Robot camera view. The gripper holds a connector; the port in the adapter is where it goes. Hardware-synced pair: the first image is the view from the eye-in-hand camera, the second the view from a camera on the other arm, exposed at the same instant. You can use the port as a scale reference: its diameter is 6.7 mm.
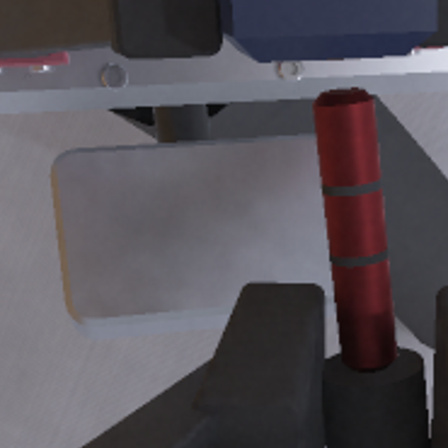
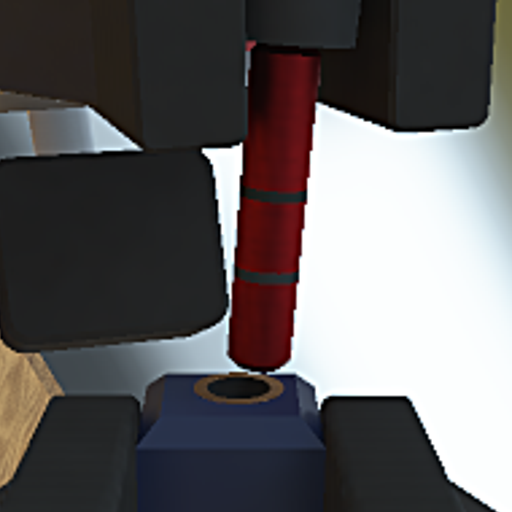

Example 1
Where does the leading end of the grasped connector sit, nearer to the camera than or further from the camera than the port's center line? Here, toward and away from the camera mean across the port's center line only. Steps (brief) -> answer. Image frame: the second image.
The second image: tip at [258, 365], port at [238, 387]
The first image: tip at [342, 91], port at [331, 55]
Let g be the gap along the axis, d the offset away from the second image's camera, and s the offset to the right in the second image
s ≈ 1.9 mm
In the second image it looks 2.3 mm out along the axis: 0.94 g + 0.35 d = 2.3
In the first image it looks 3.5 mm out along the axis: 1.0 g + 0.09 d - 0.02 s = 3.5
Solving: g = 3.9 mm, d = -3.9 mm
Final answer: Nearer
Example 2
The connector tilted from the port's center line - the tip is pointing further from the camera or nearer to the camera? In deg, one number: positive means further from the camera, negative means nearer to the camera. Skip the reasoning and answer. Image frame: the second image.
-1
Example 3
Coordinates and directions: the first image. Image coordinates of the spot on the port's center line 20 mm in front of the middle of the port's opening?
[338, 257]
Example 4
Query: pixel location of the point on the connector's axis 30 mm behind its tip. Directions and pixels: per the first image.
[370, 365]
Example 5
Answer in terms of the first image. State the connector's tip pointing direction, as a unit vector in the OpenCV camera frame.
[-0.09, -0.92, -0.39]
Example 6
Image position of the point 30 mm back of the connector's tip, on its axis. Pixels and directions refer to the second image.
[286, 40]
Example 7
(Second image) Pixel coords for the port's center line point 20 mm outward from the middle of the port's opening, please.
[239, 191]
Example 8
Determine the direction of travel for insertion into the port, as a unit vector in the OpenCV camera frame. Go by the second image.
[0.00, 0.89, 0.45]
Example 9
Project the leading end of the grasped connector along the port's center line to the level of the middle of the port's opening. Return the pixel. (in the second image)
[257, 401]
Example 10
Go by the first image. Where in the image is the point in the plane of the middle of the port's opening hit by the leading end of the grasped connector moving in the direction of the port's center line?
[340, 50]
